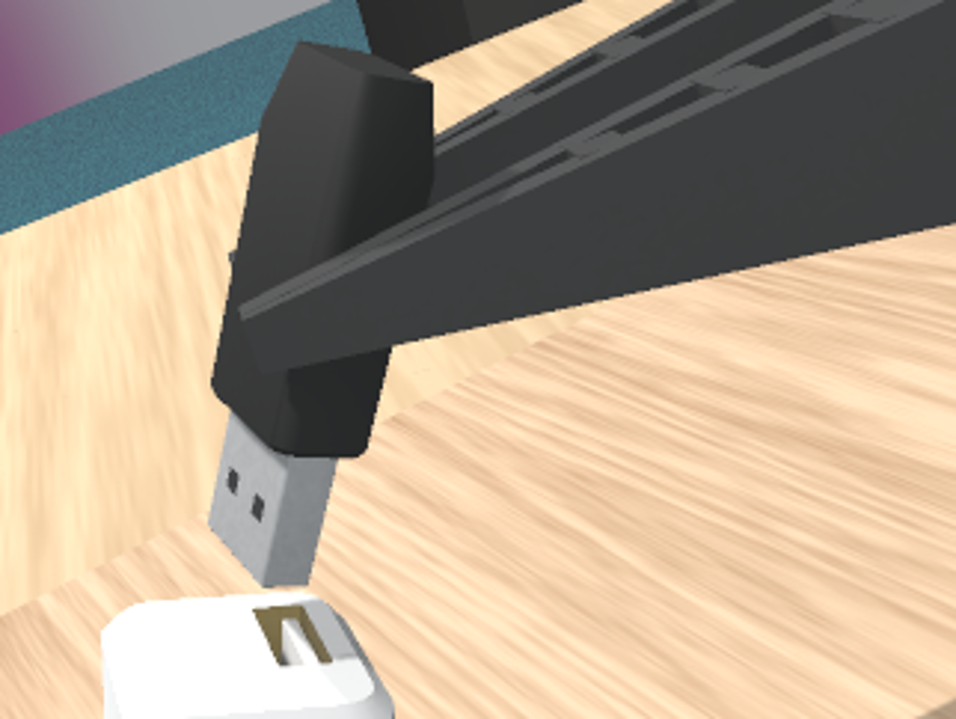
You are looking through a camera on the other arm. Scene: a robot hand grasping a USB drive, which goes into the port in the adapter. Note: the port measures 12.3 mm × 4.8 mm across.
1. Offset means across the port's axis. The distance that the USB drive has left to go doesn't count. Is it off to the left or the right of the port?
left
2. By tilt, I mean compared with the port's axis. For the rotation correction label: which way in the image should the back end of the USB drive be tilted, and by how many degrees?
Left, 11°
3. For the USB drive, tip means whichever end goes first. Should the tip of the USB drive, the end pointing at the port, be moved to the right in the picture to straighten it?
Yes
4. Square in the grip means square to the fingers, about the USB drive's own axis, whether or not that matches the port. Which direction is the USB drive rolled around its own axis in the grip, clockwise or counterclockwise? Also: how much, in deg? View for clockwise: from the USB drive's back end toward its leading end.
counterclockwise, 22°
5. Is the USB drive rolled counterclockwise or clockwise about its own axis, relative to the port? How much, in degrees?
counterclockwise, 13°
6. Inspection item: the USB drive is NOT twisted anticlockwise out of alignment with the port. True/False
False
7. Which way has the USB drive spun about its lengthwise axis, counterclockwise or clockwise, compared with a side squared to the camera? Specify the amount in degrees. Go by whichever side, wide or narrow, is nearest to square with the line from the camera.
counterclockwise, 29°
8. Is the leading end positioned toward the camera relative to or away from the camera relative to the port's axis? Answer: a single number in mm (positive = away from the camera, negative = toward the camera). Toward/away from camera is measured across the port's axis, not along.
-0.4
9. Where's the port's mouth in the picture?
(291, 634)
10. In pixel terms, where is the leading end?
(256, 556)
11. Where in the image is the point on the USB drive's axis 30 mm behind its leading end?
(334, 196)
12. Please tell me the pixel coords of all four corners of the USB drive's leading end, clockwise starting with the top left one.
(205, 525), (251, 526), (308, 588), (260, 589)
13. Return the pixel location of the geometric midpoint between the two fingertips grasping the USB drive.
(243, 309)
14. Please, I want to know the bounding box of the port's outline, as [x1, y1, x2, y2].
[250, 604, 334, 667]
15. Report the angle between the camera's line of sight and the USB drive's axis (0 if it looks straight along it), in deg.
67°
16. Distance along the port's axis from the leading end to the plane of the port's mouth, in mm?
7.5 mm
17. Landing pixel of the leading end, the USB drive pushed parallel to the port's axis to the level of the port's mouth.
(254, 635)
